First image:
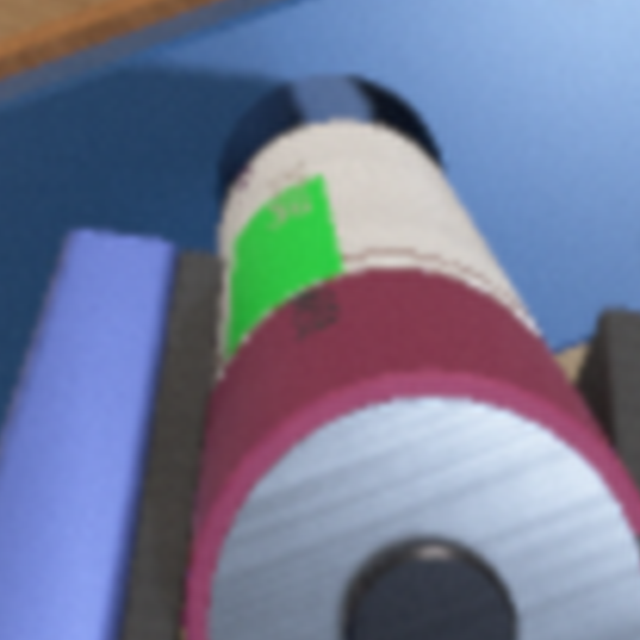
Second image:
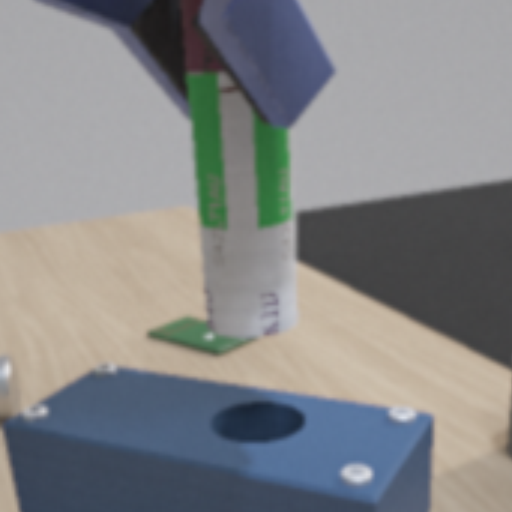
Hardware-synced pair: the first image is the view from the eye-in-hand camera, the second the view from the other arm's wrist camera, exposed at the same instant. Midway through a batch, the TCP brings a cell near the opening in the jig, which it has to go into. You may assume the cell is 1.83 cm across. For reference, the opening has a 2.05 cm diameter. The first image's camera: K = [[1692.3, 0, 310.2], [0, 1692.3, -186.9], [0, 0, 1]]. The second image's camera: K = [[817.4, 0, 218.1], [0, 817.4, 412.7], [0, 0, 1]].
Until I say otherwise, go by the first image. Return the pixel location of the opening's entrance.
(331,189)
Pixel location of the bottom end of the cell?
(341,242)
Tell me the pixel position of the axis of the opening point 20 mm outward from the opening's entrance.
(343,238)
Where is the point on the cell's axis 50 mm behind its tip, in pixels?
(396,478)
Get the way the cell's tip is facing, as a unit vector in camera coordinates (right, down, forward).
[-0.03, 0.04, 1.00]
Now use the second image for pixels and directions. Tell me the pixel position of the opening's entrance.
(257,421)
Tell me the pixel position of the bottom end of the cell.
(252,323)
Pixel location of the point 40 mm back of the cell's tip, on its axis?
(240,114)
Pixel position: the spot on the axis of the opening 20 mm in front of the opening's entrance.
(253,332)
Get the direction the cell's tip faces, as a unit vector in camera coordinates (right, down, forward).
[0.07, 0.91, 0.42]
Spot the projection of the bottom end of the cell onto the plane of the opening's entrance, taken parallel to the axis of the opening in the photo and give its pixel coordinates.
(257,420)
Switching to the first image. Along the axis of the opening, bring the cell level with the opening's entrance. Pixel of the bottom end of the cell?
(328,187)
